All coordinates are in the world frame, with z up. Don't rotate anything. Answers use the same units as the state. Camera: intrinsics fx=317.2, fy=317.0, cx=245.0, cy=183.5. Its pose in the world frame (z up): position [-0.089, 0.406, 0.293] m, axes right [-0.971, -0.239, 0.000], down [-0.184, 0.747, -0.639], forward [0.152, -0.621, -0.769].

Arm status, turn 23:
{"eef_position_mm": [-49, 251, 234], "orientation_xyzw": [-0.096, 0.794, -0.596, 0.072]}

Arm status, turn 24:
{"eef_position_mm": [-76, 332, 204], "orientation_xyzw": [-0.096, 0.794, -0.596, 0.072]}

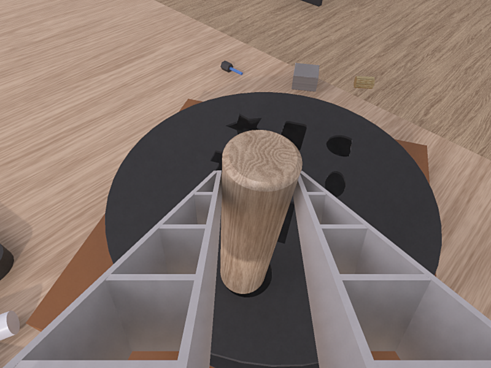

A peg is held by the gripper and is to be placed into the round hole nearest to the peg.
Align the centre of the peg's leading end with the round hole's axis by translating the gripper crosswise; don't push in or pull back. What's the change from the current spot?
[-2, -1, 0]

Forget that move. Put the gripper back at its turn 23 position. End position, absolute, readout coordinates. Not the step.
[-49, 251, 234]

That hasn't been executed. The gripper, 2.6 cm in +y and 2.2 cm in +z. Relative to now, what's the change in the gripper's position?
[0, 26, 22]
